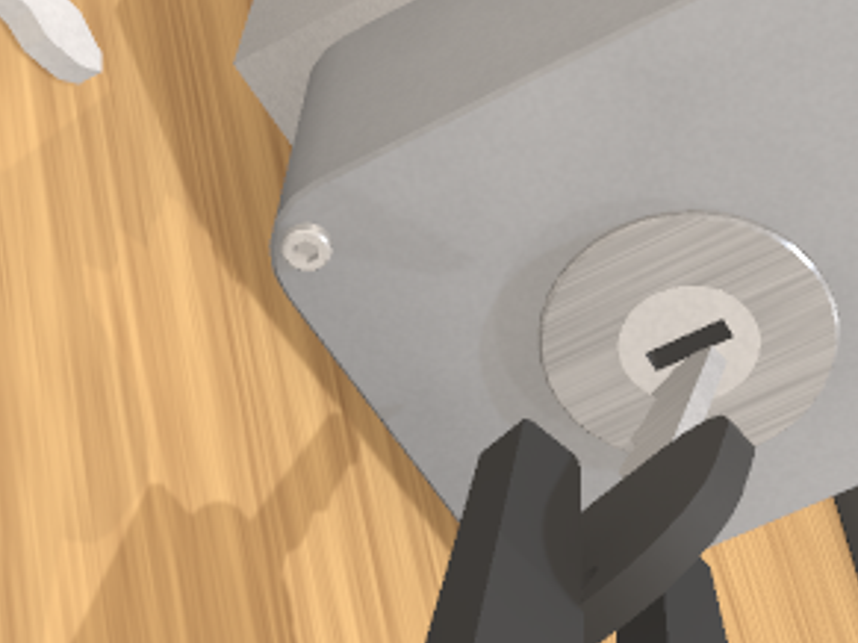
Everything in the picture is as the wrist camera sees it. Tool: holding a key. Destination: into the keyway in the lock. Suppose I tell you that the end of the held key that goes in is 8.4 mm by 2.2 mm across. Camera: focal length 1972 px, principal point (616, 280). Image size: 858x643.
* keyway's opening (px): (689, 345)
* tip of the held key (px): (692, 368)
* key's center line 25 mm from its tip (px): (649, 467)
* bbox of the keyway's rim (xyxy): [644, 318, 734, 371]
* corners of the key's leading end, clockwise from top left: (676, 367), (694, 352), (709, 368), (690, 383)
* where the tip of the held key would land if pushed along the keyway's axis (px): (690, 344)
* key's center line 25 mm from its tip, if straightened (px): (707, 532)
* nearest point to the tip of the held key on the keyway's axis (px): (691, 368)
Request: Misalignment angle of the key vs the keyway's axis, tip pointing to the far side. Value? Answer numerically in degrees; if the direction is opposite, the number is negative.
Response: 16
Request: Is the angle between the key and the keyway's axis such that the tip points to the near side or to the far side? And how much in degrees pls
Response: 16 deg to the far side
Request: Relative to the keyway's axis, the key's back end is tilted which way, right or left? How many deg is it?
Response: 10 deg left
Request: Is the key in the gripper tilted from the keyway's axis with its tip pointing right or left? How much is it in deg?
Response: 10 deg right
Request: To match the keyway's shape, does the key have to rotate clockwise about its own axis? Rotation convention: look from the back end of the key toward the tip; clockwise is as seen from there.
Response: yes
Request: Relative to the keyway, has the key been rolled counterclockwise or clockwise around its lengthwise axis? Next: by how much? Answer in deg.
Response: 16 deg counterclockwise
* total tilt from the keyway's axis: 19 deg
